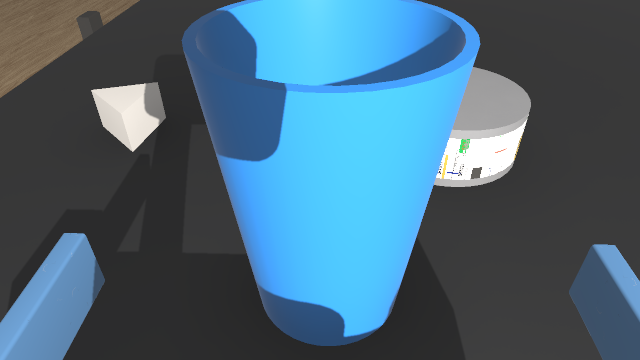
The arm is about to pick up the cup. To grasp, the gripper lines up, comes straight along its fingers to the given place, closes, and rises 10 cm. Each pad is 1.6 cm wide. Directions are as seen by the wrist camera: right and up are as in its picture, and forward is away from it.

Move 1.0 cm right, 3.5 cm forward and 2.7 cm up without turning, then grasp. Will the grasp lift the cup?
Yes.

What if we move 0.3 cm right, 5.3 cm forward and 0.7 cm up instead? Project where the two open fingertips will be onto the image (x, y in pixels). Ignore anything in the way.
(181, 208) and (496, 215)

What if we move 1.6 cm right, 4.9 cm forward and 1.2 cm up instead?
(216, 194) and (540, 200)
